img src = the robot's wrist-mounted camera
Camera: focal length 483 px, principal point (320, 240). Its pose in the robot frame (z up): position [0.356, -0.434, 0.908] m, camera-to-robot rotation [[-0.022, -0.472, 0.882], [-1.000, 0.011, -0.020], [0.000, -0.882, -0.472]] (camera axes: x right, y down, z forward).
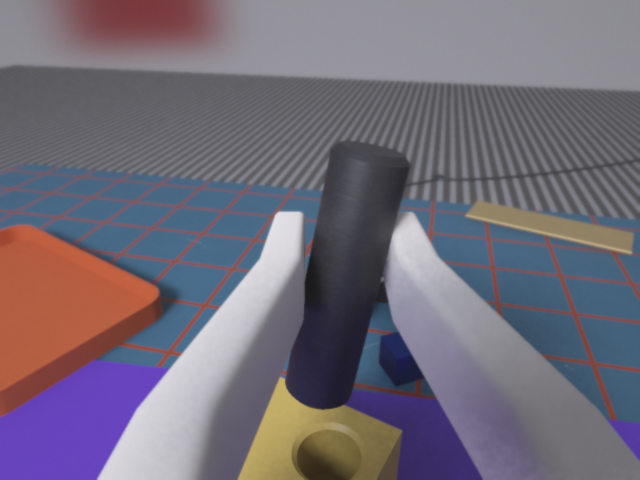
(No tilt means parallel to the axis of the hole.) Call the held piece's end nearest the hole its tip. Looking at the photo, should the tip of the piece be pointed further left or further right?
It should be pointed further right.
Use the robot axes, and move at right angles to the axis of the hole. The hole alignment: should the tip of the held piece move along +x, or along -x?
-x
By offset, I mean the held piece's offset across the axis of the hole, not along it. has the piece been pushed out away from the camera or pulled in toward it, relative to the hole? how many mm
pushed out away from the camera, 1.5 mm
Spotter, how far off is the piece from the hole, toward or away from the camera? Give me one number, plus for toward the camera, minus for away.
-1.5 mm
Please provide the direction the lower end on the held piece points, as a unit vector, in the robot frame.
[-0.13, 0.19, -0.97]
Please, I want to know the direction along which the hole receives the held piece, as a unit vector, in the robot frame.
[0.00, 0.00, -1.00]
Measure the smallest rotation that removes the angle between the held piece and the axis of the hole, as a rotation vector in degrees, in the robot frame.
[-11, -7, 0]
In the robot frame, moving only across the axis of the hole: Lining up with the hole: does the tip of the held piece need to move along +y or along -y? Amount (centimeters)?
-y, 0.41 cm
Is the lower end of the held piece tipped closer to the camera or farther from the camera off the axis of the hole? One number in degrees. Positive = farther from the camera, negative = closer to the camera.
-8
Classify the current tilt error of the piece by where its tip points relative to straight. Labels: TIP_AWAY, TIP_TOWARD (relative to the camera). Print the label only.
TIP_TOWARD
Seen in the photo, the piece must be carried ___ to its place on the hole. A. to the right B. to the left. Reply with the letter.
A
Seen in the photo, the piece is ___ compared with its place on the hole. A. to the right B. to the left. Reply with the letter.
B
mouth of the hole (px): (329, 452)
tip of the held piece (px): (317, 390)
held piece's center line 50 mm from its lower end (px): (348, 252)
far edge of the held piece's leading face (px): (317, 373)
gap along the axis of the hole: 2.83 cm
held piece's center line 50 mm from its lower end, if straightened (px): (316, 259)
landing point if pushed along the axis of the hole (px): (317, 448)
